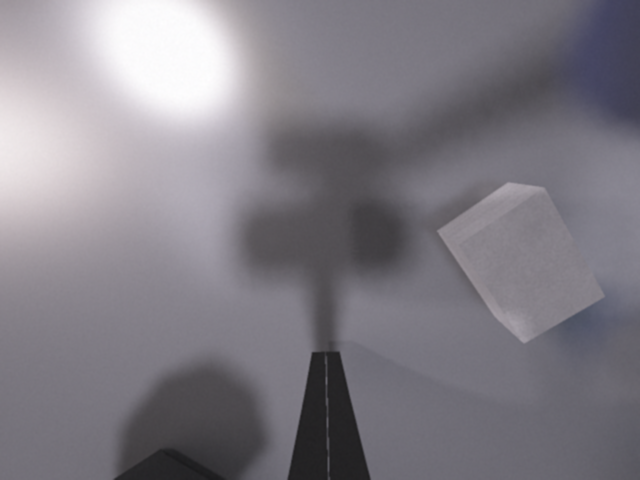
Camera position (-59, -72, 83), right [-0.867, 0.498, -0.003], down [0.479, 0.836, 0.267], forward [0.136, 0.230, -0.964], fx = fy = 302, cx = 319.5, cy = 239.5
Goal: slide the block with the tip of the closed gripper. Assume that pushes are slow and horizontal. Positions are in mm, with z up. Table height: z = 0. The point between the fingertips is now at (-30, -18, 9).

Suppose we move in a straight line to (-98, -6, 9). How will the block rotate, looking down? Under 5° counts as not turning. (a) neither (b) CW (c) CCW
c

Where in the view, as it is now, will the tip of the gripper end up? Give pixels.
(568, 301)

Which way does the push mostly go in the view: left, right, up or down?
right

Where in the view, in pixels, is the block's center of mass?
(515, 261)

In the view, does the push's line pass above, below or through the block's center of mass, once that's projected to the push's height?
Below it
